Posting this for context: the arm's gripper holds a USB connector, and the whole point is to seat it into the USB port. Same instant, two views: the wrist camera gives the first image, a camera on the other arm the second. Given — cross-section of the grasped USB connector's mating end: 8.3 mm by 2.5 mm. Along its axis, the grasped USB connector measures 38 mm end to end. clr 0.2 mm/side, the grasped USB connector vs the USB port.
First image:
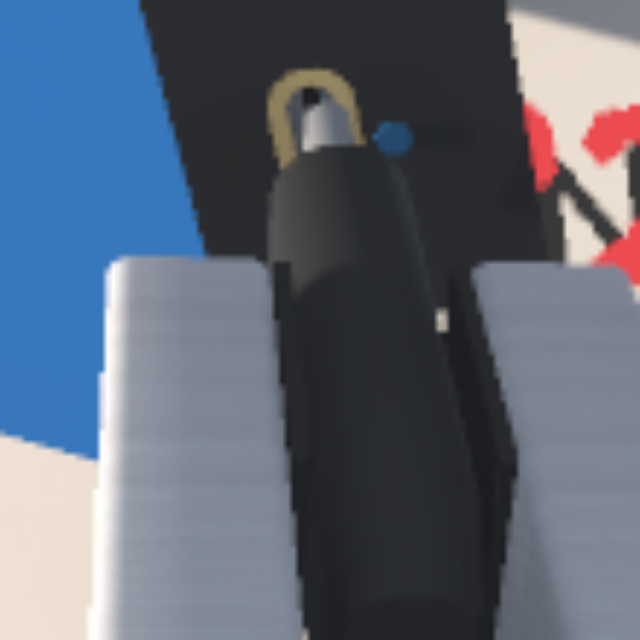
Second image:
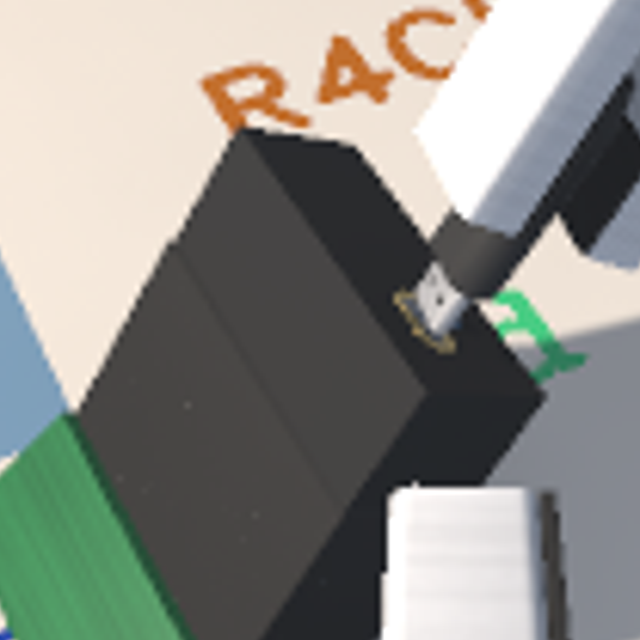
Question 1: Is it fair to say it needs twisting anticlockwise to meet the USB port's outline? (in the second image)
Yes

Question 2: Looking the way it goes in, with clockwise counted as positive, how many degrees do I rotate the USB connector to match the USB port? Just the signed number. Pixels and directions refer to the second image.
-14
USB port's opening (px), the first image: (320, 151)
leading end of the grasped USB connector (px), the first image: (323, 162)
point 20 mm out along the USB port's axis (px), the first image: (351, 356)
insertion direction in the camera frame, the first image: [0.00, -0.47, 0.88]
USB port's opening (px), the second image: (424, 320)
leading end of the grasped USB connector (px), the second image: (430, 313)
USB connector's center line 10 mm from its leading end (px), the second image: (474, 250)
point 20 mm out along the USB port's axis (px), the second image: (511, 189)
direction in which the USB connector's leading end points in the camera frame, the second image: [-0.52, 0.71, 0.48]
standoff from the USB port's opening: 1.3 mm
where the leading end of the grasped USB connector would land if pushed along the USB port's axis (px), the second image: (424, 321)
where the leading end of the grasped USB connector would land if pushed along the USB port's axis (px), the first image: (322, 151)

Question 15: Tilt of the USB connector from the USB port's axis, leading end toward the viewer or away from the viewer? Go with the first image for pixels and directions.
toward

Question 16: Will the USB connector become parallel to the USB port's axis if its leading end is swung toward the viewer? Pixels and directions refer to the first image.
no
